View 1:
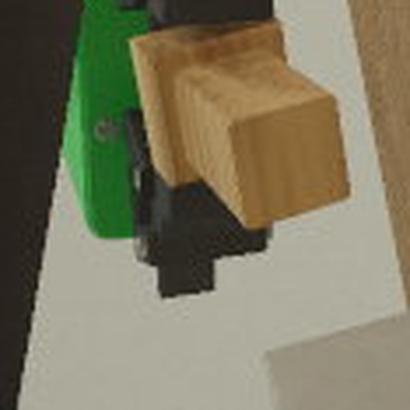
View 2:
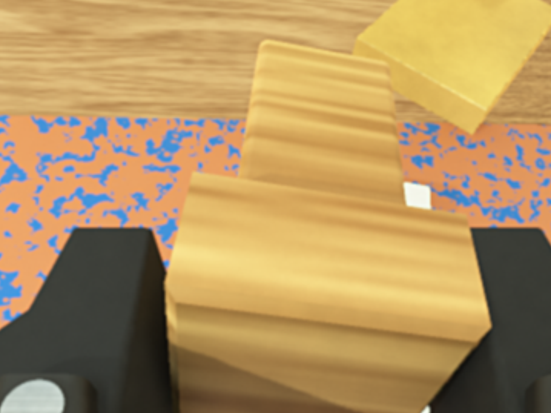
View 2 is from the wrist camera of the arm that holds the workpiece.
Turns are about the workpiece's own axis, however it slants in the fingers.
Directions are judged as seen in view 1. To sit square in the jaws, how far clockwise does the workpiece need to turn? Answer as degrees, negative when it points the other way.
+9.0
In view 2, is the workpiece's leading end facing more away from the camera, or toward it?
away
